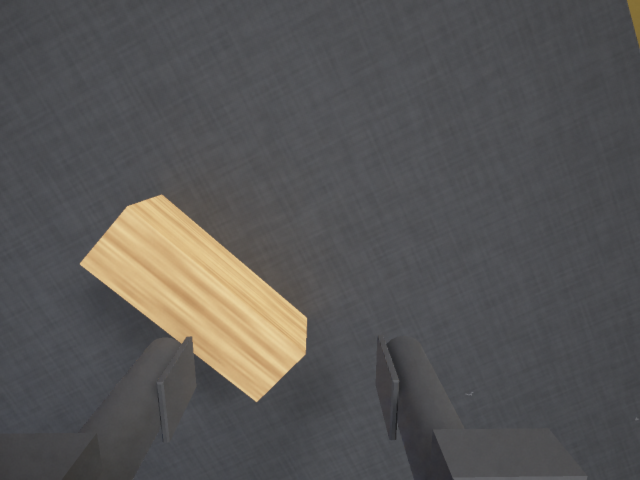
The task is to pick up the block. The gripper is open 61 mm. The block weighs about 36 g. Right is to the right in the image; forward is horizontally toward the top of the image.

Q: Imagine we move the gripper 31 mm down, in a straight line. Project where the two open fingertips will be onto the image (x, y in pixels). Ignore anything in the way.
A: [216, 321] and [364, 320]

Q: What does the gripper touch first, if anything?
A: The block

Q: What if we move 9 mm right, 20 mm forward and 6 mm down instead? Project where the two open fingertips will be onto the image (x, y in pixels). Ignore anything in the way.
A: [222, 299] and [401, 298]

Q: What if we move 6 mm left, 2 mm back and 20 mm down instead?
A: [193, 338] and [351, 337]

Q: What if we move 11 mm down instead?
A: [203, 345] and [371, 344]
